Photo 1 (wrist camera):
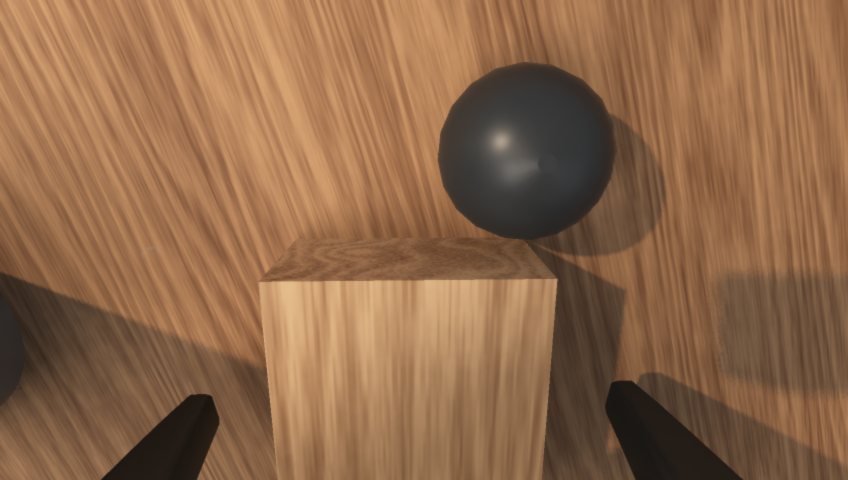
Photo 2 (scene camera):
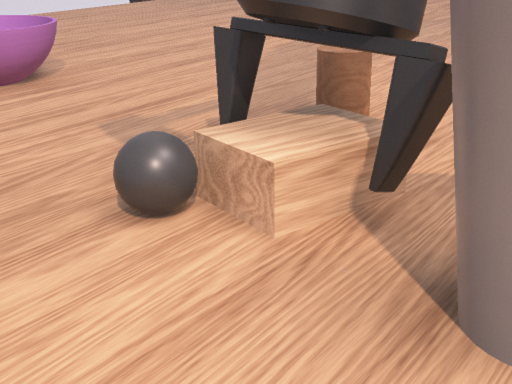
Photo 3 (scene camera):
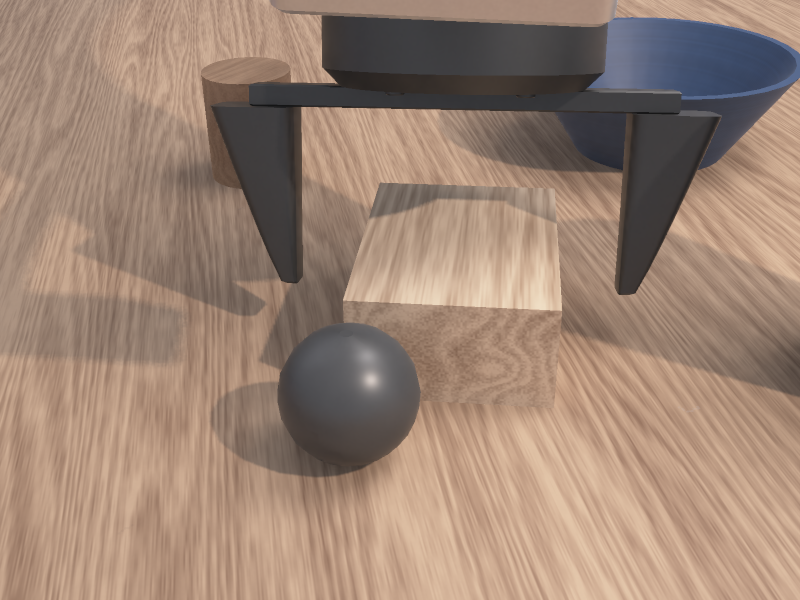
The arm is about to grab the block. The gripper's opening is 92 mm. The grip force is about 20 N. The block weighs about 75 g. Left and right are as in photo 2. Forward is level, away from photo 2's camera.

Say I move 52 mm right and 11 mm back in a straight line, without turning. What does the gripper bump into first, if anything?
The block
